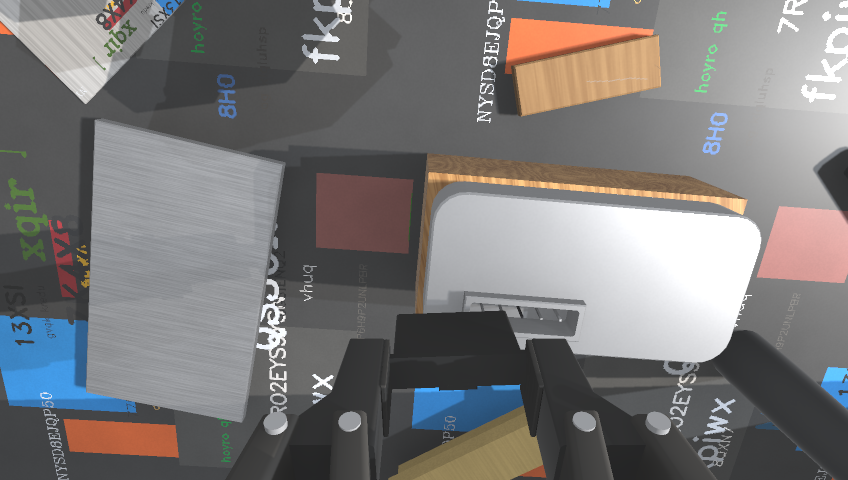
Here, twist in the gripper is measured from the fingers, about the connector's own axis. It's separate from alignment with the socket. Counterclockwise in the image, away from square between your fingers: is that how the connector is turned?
Yes
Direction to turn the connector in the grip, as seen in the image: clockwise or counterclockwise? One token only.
clockwise
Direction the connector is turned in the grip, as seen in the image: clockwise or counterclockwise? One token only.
counterclockwise
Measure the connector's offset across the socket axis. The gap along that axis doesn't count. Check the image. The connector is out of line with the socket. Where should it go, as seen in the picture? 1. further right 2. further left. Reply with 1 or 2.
1
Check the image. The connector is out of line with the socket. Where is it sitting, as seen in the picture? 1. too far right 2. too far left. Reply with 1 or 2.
2
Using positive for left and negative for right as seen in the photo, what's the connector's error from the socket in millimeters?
+21.5 mm
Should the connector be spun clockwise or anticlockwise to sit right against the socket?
clockwise
